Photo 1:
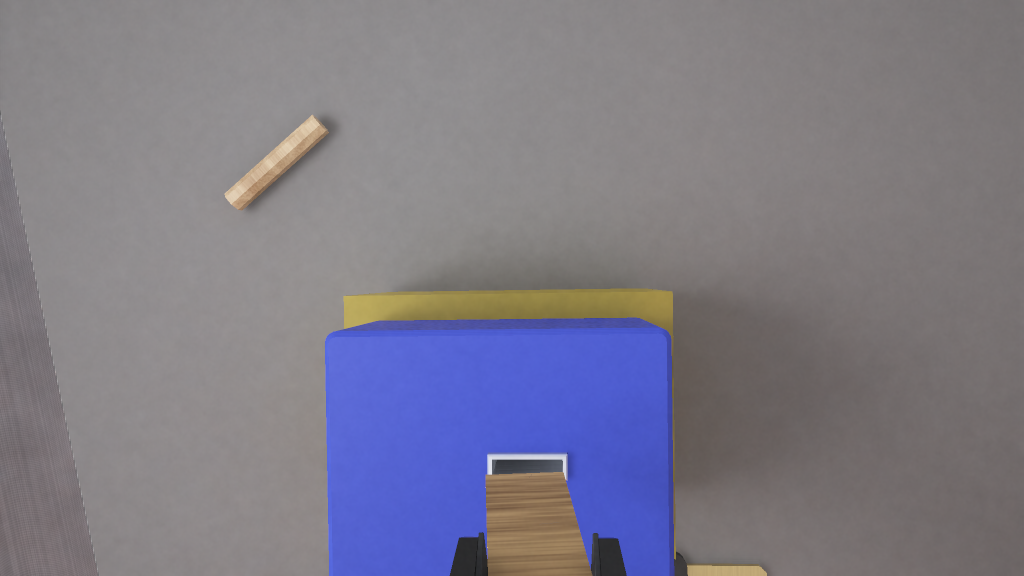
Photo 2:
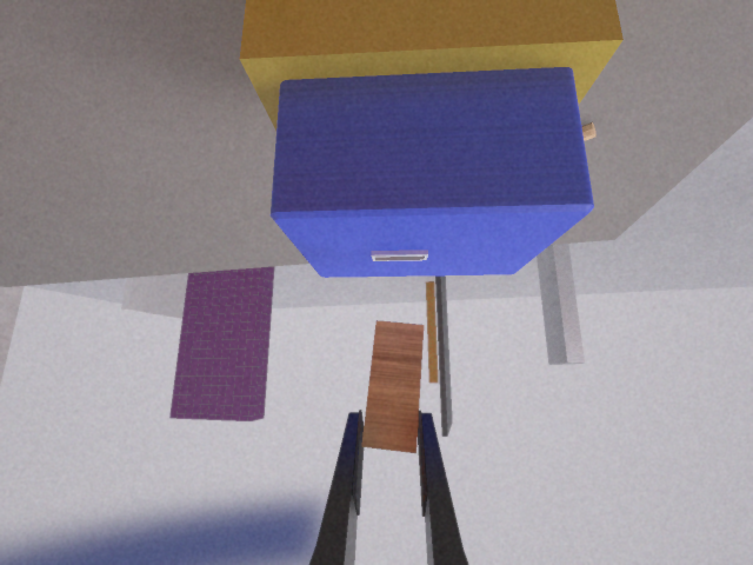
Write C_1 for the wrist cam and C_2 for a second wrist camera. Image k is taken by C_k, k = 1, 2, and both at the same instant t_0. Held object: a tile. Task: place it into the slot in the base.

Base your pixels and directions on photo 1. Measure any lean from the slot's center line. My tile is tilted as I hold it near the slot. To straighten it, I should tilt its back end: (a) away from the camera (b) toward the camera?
b

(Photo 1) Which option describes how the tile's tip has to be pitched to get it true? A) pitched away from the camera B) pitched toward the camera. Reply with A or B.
A

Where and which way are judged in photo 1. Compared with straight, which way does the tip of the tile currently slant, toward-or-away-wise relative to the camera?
Toward the camera

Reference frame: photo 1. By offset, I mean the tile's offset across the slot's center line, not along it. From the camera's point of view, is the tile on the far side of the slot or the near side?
The near side

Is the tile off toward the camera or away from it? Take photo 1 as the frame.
toward

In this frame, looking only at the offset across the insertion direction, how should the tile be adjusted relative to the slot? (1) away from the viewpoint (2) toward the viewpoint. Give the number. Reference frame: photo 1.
1

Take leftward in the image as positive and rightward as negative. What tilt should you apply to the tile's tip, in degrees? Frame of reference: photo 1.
-7°
